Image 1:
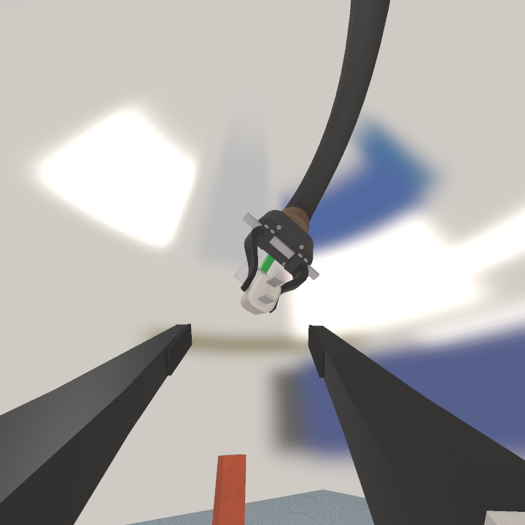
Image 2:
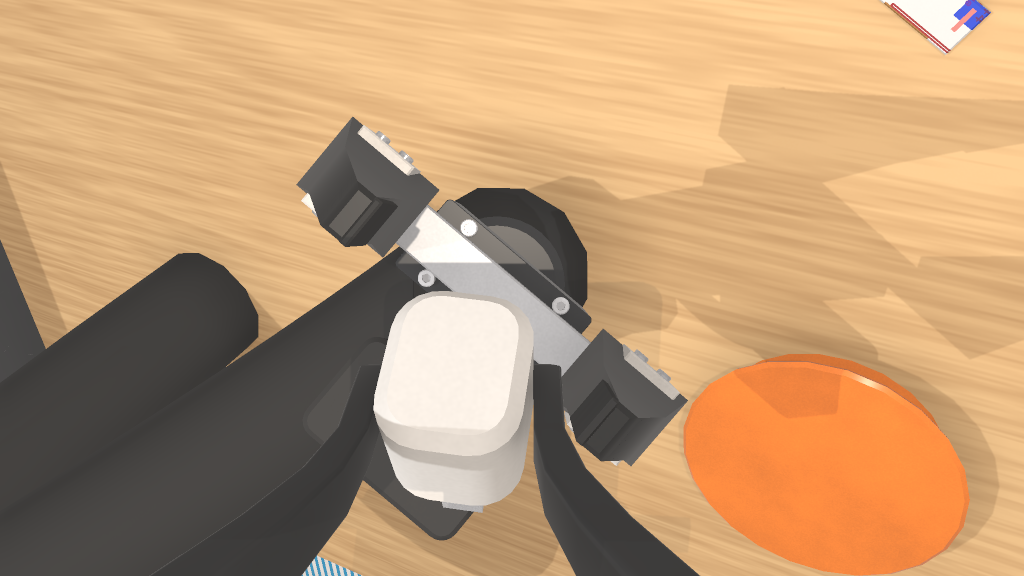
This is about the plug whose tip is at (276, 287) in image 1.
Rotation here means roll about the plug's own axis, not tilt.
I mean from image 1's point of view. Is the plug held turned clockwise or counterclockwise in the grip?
Counterclockwise
